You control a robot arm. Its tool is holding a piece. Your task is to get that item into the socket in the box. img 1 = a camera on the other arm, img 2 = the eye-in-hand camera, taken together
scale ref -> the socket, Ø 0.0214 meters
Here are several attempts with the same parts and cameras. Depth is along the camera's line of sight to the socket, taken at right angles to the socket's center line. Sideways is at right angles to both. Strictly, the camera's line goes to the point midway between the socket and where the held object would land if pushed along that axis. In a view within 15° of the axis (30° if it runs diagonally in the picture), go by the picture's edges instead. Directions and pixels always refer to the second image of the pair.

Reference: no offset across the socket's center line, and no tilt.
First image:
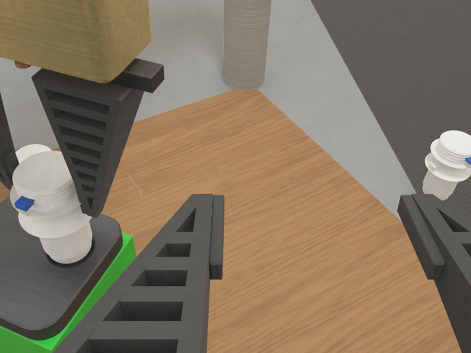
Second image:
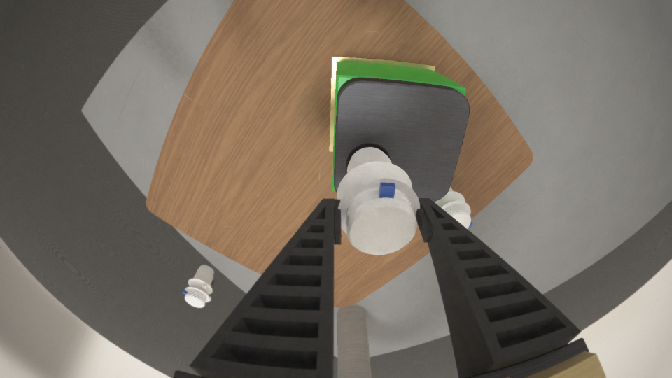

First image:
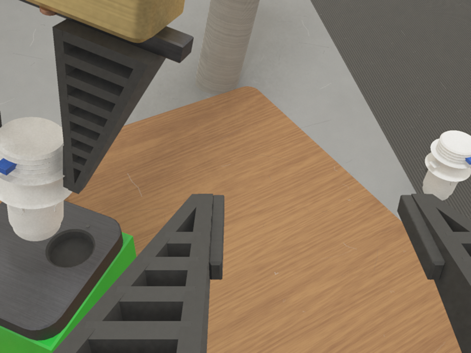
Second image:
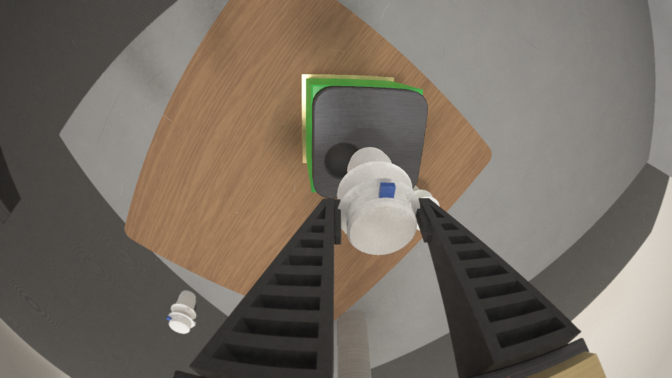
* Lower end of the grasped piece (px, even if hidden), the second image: (368, 164)
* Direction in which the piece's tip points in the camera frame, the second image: [0.00, -0.56, 0.83]
